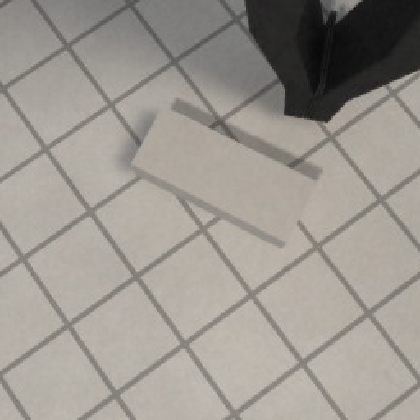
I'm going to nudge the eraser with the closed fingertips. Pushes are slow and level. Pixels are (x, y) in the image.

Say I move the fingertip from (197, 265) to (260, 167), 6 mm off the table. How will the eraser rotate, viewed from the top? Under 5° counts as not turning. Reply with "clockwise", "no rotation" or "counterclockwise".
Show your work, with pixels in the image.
In the image, it goes mostly up.
The center of mass is at (223, 178).
The push's line passes right of the center of mass.
Pushing up, right of the center of mass, turns it counterclockwise.
Answer: counterclockwise
